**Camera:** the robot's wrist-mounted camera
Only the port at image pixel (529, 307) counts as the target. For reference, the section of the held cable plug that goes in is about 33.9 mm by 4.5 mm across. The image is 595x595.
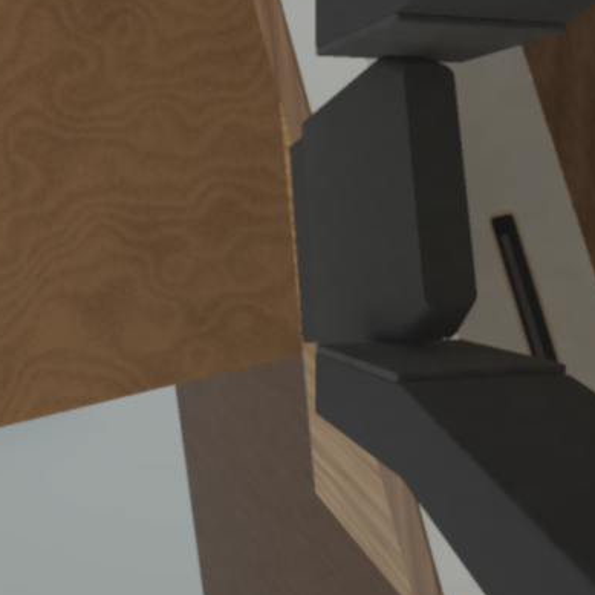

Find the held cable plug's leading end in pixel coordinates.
(307, 242)
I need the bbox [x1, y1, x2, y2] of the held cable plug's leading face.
[288, 145, 327, 343]
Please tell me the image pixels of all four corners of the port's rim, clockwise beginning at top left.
(489, 217), (512, 212), (570, 399), (546, 406)
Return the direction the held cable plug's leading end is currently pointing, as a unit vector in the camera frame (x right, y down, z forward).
[-0.21, 0.19, 0.96]
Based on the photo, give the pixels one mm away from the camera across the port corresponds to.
4.9
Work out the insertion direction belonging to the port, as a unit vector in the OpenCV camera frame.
[-0.20, 0.22, 0.95]
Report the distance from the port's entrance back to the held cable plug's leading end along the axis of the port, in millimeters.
1.6
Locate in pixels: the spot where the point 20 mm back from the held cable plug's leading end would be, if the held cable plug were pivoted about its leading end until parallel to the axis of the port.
(353, 216)
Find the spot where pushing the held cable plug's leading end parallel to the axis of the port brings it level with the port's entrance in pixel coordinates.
(304, 244)
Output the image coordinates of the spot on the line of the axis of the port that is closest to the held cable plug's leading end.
(534, 306)
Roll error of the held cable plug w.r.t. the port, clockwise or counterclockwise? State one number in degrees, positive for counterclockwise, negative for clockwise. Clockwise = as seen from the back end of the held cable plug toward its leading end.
-10.7
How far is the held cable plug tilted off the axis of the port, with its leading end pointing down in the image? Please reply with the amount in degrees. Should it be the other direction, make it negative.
-2.0
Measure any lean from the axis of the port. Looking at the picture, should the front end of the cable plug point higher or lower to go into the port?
lower
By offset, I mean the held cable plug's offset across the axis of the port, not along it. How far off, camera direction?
36.2 mm too close to the camera.
